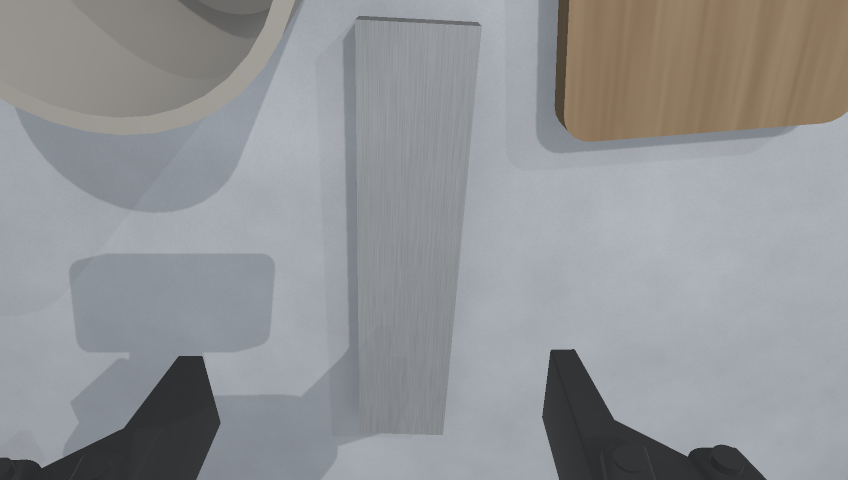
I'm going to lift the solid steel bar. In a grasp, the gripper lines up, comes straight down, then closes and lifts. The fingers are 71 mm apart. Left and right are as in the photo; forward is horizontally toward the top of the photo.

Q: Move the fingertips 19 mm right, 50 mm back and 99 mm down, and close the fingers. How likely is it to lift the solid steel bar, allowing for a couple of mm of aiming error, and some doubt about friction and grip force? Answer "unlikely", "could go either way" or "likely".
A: could go either way

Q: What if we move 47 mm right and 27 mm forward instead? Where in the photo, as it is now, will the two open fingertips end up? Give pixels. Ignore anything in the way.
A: (432, 280) and (808, 274)

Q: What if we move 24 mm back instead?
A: (231, 469) and (534, 463)
